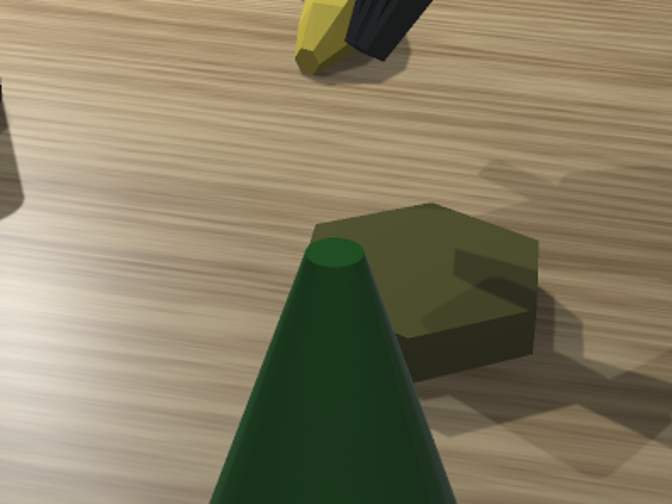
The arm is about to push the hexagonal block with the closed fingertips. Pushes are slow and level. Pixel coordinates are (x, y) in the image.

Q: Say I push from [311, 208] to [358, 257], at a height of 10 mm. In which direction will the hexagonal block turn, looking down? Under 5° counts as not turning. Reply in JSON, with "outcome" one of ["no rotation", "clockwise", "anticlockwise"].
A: {"outcome": "anticlockwise"}
